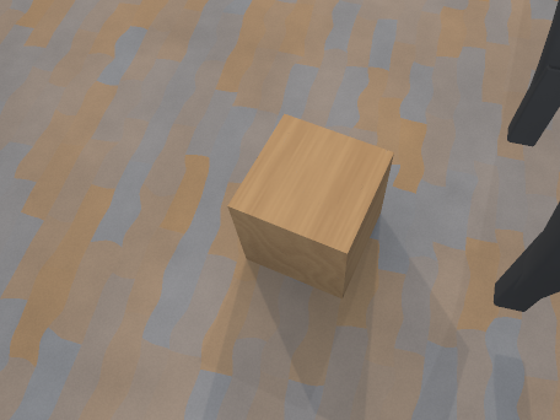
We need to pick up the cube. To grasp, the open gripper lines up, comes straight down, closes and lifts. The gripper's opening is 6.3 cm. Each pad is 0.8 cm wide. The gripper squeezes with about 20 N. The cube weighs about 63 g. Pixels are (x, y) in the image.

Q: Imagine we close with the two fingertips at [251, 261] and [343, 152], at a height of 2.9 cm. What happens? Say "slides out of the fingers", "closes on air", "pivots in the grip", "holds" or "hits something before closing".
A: holds
